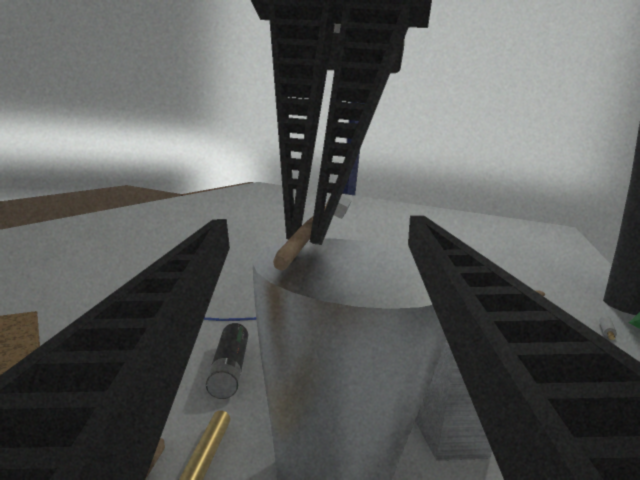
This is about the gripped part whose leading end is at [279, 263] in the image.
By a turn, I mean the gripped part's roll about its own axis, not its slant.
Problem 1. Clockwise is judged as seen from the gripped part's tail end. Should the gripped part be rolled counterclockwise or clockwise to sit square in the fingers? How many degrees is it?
Clockwise, 18°
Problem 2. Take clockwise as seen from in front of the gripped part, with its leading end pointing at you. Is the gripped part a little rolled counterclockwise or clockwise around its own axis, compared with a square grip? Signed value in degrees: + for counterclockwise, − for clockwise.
-18
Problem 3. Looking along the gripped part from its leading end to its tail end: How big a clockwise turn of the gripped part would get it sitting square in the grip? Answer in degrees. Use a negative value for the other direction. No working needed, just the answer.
-18
